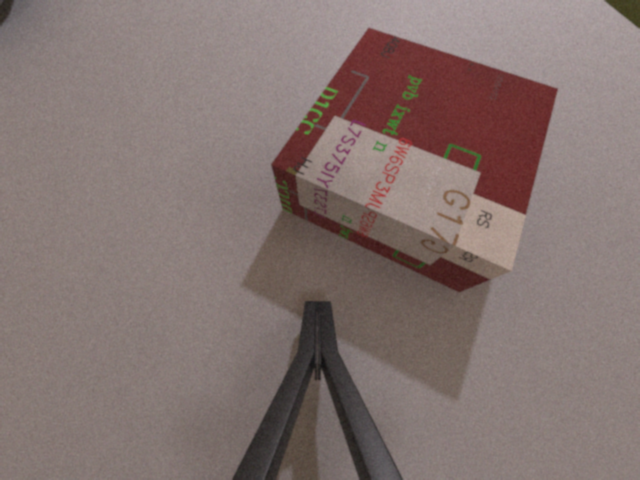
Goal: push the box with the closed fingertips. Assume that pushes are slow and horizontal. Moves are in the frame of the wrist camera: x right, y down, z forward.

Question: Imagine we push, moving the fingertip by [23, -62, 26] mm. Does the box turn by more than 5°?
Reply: Yes

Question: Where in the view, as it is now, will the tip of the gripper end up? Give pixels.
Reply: [355, 197]

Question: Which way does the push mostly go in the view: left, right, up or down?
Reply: up

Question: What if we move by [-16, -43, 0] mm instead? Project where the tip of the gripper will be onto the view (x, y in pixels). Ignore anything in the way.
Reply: [288, 227]

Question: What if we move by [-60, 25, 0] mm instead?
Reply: [204, 355]
